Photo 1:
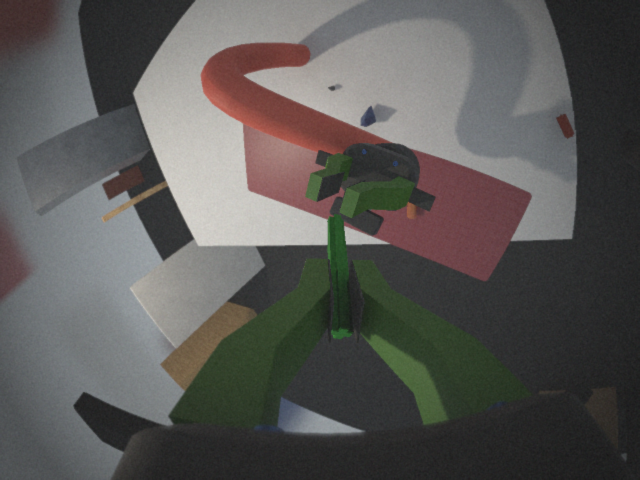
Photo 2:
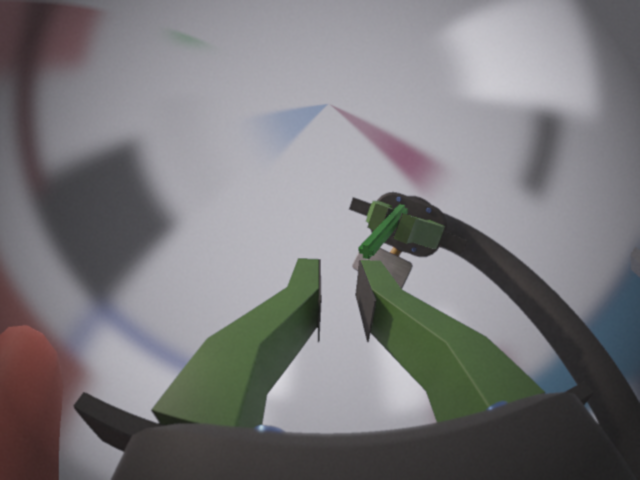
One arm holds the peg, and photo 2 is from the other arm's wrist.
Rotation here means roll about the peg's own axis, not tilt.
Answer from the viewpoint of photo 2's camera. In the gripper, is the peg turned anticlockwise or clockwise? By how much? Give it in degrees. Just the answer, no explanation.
Anticlockwise, 14°

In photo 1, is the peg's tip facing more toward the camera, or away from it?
Away
